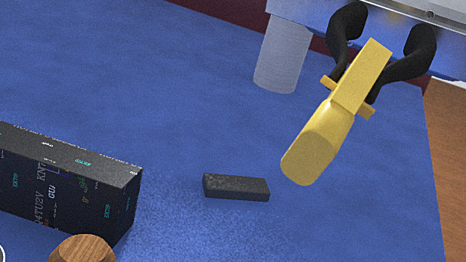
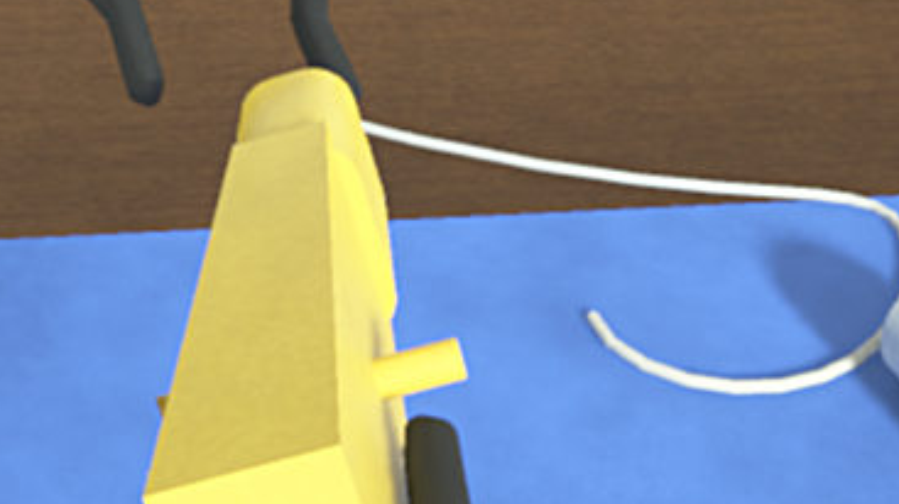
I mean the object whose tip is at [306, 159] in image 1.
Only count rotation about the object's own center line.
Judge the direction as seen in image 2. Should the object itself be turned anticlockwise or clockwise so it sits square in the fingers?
Clockwise
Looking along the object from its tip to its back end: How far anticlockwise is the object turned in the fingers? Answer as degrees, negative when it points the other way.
-17
